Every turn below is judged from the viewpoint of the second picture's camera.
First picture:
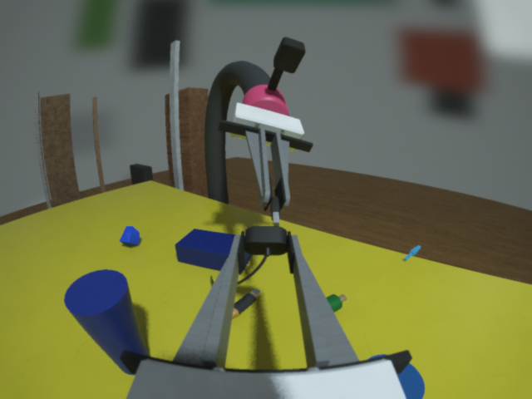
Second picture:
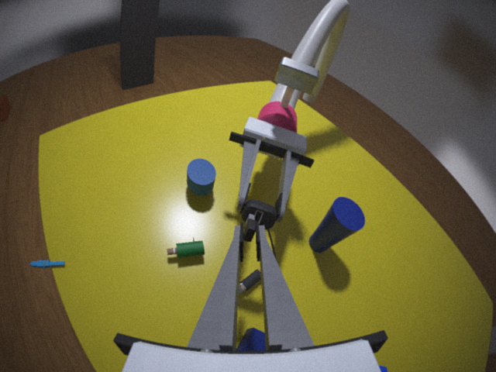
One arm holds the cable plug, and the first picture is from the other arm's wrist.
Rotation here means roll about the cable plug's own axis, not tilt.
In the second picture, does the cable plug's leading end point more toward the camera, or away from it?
Away
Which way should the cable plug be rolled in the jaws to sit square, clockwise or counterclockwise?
Counterclockwise
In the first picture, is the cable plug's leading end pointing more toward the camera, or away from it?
Toward
